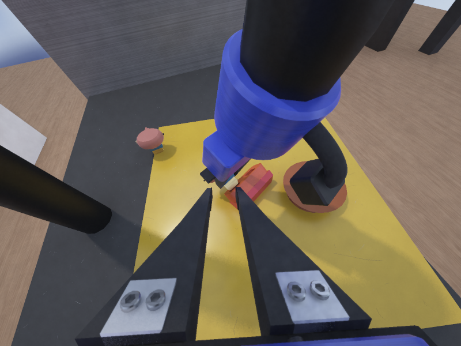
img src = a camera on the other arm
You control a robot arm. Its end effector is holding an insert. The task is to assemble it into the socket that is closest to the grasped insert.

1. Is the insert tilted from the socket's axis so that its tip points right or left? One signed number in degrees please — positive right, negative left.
3
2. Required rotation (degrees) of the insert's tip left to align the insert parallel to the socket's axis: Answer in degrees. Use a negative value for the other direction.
3
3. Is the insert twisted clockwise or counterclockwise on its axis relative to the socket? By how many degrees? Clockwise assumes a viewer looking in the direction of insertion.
Can't tell exactly from this view: somewhere between 27° clockwise and 8° counterclockwise. I'd look again from closer, or from another side.
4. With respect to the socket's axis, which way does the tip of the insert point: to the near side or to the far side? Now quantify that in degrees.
far side, 3°
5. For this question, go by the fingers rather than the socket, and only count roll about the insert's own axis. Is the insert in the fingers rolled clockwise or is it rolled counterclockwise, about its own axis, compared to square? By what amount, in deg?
Can't tell exactly from this view: somewhere between 26° clockwise and 9° counterclockwise. A closer look or another angle would help.
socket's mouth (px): (234, 187)
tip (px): (234, 186)
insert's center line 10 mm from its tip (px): (230, 182)
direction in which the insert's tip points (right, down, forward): [0.67, 0.71, 0.21]
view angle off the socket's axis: 77°
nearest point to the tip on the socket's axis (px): (233, 185)
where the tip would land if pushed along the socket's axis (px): (235, 187)
